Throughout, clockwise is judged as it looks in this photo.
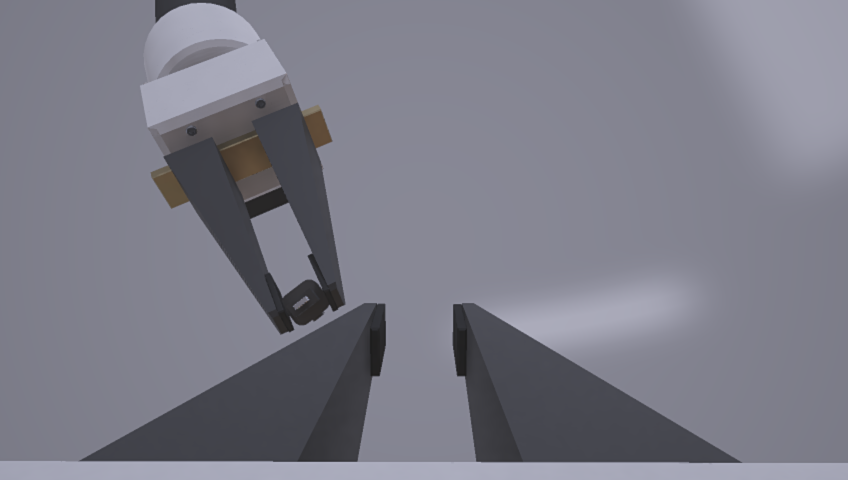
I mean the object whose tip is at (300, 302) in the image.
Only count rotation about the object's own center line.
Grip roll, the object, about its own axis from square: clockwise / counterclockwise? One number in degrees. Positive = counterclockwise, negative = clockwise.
+13

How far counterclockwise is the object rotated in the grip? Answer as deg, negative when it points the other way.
+13
